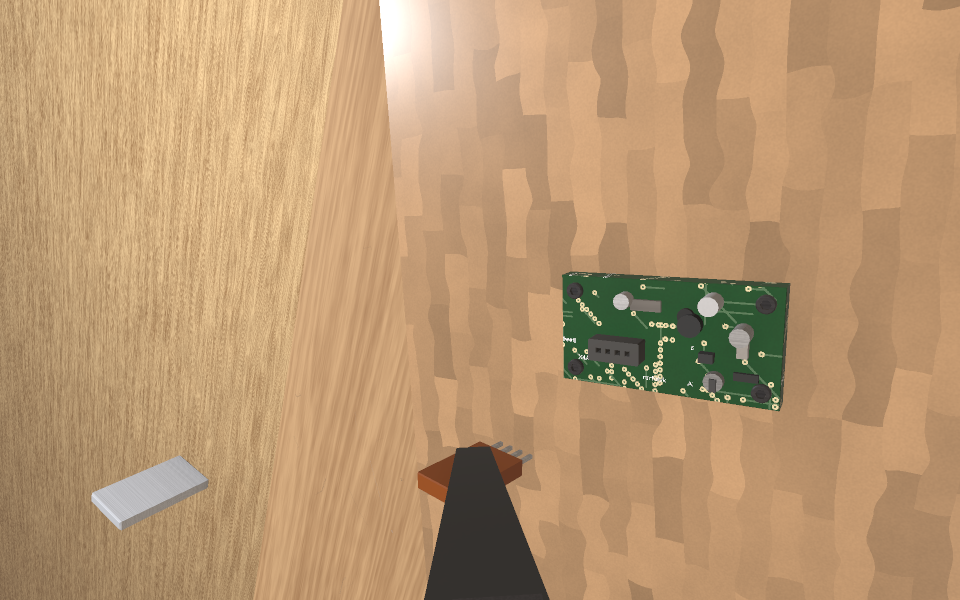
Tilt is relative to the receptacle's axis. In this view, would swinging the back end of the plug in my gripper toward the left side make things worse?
Yes
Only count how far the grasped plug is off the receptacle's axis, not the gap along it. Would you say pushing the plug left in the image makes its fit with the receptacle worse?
Yes
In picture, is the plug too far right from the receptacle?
No
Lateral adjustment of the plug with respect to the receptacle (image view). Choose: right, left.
Right
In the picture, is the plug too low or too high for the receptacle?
It's too low in the picture.
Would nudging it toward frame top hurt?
No
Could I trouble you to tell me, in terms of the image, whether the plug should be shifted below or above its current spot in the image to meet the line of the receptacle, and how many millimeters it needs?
Above, 12.1 mm
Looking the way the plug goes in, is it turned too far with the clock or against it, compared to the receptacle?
With it
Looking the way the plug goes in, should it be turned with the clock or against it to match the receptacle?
Against it
